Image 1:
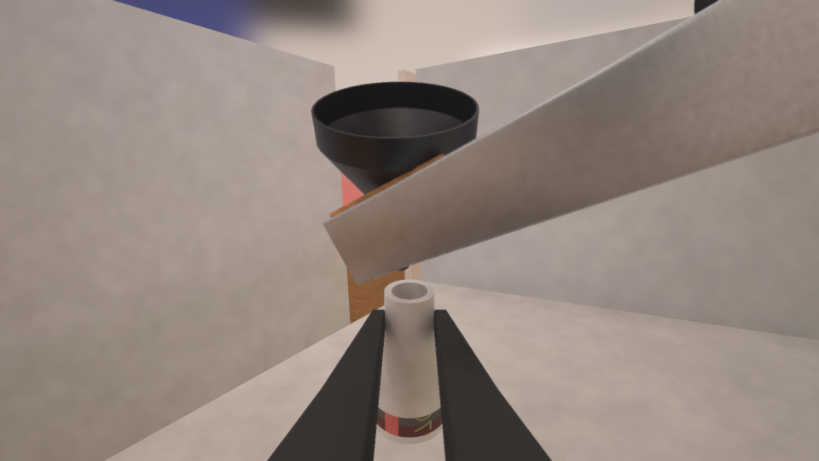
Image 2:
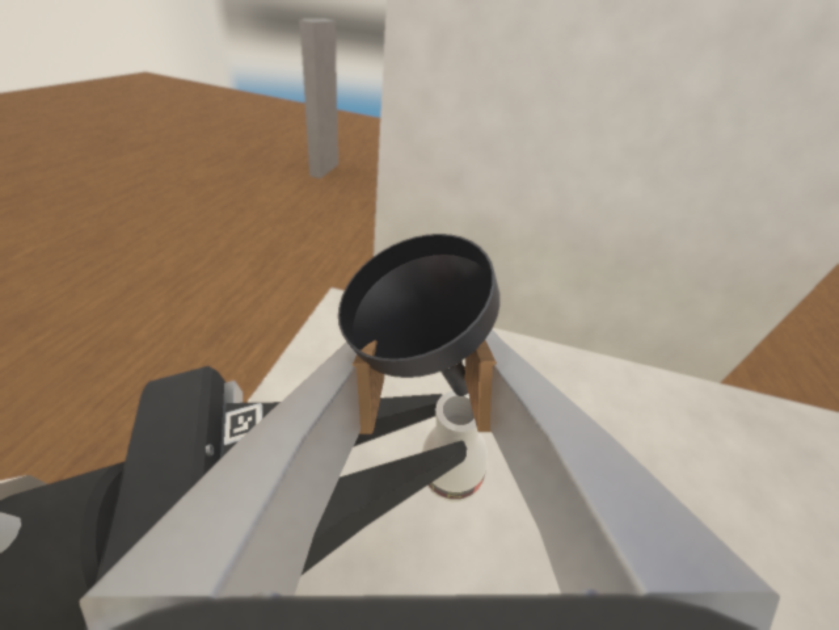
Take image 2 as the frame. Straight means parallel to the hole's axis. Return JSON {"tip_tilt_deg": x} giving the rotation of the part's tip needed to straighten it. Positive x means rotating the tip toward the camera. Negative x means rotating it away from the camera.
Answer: {"tip_tilt_deg": 8.4}

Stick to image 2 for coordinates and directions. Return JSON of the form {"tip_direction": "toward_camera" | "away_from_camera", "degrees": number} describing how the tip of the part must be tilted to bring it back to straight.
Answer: {"tip_direction": "toward_camera", "degrees": 8.4}

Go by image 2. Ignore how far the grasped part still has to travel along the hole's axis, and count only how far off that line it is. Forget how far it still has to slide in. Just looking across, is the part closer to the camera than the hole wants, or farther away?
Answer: farther away

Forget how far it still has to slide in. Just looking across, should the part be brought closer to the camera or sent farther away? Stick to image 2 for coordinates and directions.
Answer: closer

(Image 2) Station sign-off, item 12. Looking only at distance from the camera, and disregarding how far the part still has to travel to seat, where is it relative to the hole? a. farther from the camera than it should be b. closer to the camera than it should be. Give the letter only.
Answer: a

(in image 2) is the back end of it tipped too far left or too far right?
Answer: left

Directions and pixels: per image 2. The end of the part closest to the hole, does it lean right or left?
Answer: It leans right.
